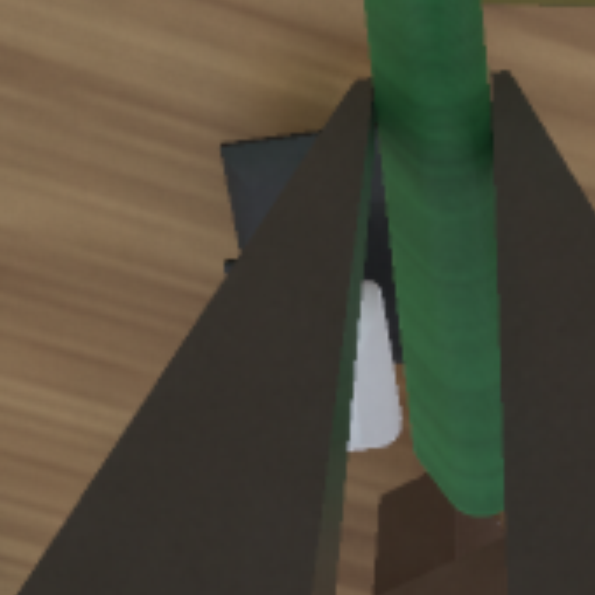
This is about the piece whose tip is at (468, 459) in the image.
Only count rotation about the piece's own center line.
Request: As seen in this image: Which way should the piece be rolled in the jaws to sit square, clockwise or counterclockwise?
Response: Clockwise

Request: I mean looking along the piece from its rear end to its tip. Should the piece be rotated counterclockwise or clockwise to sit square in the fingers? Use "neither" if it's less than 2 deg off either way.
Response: Clockwise
